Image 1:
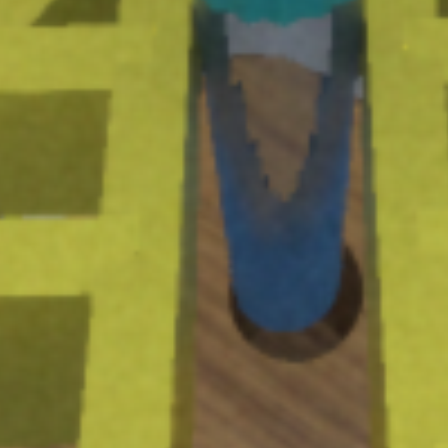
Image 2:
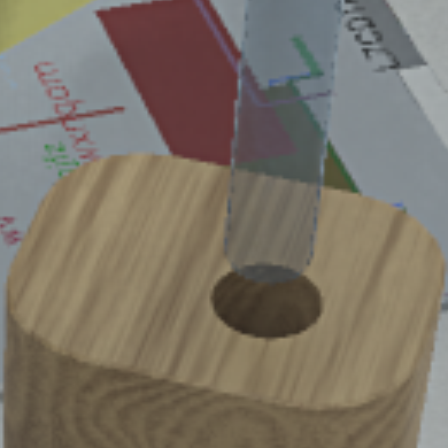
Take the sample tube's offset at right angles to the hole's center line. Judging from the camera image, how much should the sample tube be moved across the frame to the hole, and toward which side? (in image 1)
0.7 mm toward the right
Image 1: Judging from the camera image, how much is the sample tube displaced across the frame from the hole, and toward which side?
0.7 mm toward the left
